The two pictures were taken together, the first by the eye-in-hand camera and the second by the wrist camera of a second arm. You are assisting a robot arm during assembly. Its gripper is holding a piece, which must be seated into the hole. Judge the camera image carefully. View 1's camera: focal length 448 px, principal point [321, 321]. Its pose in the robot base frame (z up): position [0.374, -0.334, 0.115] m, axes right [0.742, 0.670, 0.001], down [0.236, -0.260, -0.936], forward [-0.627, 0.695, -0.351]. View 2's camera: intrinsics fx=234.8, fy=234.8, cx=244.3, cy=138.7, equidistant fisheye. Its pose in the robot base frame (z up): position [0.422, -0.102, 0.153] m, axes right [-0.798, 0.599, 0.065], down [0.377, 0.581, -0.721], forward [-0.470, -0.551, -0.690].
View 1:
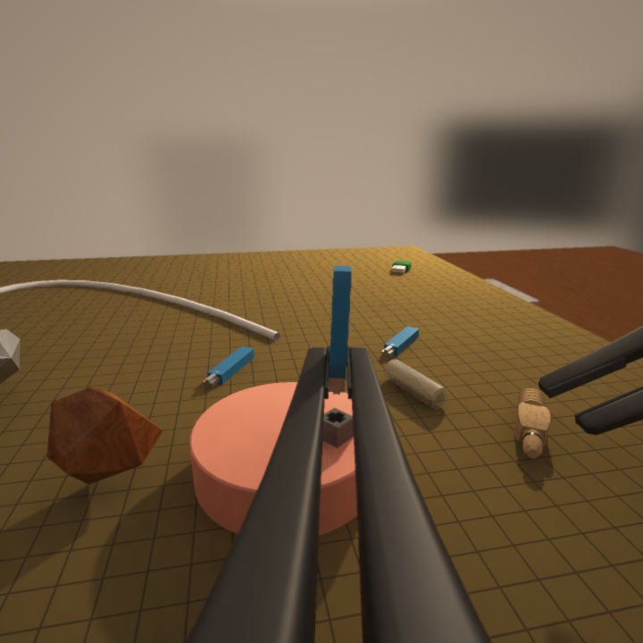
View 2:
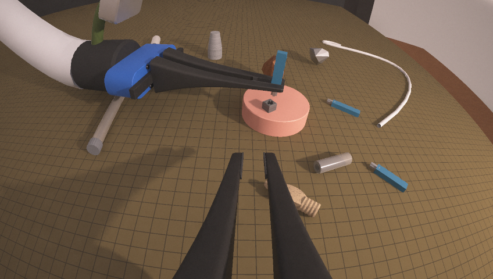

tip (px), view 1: [336, 390]
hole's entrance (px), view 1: [335, 417]
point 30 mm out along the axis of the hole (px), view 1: [337, 338]
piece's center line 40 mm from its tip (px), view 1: [342, 279]
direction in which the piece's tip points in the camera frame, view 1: [-0.03, 0.95, 0.32]
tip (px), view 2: [273, 94]
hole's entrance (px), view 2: [269, 102]
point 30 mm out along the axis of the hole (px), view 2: [274, 74]
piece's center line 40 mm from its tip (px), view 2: [281, 56]
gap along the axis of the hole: 9.2 mm
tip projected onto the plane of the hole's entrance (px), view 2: [272, 102]
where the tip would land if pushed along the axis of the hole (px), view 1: [336, 413]
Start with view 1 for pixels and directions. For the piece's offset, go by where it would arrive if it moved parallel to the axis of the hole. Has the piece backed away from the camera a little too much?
Yes
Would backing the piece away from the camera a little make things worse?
Yes
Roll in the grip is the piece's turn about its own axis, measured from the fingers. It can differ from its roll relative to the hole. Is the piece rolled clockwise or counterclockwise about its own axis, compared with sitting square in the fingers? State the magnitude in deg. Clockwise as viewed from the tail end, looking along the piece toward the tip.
0°
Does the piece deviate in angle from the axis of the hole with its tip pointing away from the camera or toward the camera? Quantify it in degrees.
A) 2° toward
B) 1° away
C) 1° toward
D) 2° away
A
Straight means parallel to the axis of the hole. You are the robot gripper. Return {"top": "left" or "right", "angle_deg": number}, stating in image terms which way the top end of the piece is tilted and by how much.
{"top": "right", "angle_deg": 2}
